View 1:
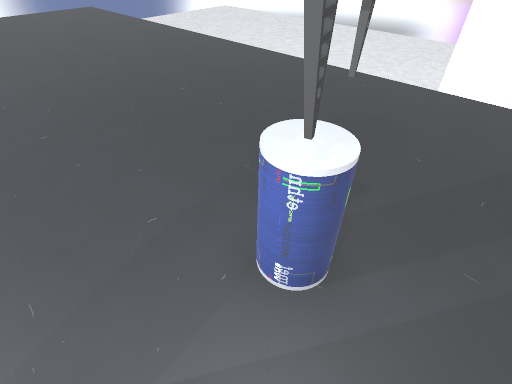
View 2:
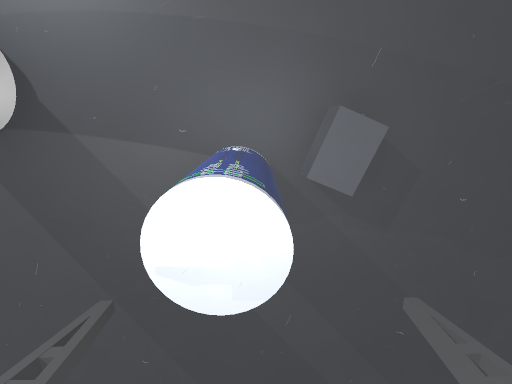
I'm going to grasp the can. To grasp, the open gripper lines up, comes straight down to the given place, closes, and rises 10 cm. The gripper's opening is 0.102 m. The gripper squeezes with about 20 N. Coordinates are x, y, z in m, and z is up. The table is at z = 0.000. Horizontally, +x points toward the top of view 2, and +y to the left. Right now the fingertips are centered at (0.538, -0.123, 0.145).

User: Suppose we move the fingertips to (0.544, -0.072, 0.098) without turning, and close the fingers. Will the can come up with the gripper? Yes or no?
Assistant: No

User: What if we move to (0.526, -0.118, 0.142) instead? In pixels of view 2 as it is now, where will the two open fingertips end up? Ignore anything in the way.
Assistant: (109, 327) and (380, 325)

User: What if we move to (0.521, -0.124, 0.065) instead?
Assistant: (183, 244) and (335, 242)

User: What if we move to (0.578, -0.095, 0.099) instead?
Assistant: (94, 169) and (305, 166)

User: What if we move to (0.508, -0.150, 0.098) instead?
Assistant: (214, 292) and (396, 290)

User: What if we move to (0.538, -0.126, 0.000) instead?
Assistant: (203, 193) and (316, 191)

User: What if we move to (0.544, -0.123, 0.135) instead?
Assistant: (126, 274) and (391, 271)

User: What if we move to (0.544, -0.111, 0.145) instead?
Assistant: (77, 290) and (372, 287)

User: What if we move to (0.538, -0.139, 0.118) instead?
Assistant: (181, 264) and (406, 262)
